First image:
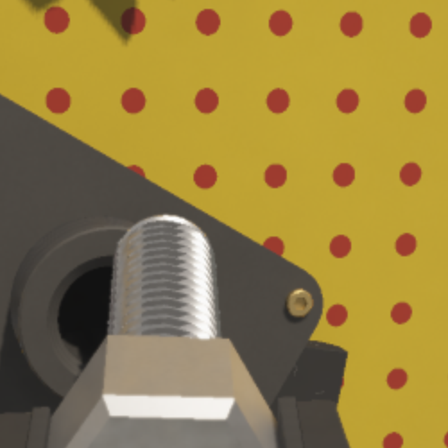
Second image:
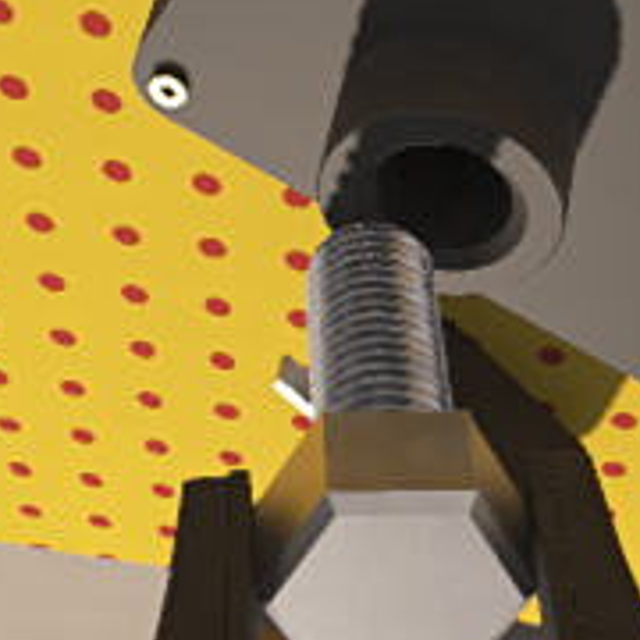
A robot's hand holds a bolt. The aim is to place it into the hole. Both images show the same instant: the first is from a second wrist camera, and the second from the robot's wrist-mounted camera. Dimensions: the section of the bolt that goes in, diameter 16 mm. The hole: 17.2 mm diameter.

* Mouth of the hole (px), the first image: [112, 321]
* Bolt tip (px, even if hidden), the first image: [164, 259]
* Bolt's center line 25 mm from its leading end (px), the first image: [164, 338]
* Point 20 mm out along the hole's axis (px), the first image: [136, 349]
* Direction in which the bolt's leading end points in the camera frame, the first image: [0.00, -0.56, 0.83]
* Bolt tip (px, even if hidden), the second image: [370, 275]
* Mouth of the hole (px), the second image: [440, 209]
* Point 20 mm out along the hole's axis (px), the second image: [414, 336]
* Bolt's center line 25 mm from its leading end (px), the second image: [380, 390]
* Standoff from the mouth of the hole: 2.7 mm
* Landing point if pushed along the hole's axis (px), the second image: [373, 258]
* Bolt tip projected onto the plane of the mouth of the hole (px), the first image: [161, 256]

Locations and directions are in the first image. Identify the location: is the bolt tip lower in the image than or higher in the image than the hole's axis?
Higher

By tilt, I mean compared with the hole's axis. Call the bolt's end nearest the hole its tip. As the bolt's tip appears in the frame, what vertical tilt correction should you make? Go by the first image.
Tip tilted down

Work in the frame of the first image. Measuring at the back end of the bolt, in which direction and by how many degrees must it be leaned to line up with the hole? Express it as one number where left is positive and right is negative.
-12°

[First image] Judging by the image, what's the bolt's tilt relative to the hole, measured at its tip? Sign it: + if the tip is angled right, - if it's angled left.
12°

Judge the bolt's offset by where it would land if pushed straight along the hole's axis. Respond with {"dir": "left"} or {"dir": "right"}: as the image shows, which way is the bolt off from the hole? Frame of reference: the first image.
{"dir": "right"}
